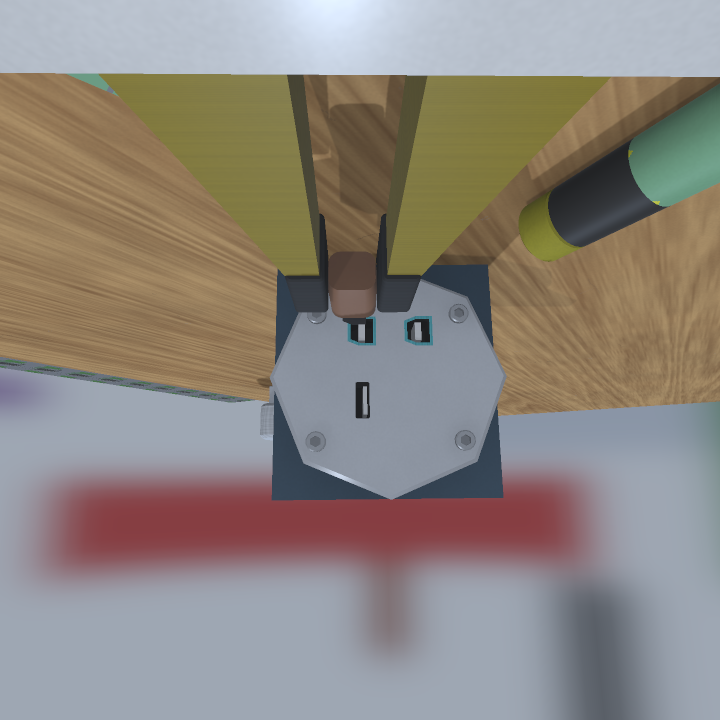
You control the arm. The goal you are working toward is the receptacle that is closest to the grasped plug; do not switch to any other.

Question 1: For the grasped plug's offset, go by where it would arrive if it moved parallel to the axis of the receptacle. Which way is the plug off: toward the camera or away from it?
Away from the camera, 1.4 mm.

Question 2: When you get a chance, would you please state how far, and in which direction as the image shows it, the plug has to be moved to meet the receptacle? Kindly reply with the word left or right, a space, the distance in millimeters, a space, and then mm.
right 2.8 mm

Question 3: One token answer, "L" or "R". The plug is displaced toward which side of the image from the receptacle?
L

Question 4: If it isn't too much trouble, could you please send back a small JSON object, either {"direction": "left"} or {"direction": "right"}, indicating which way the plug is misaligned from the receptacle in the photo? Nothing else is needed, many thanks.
{"direction": "left"}
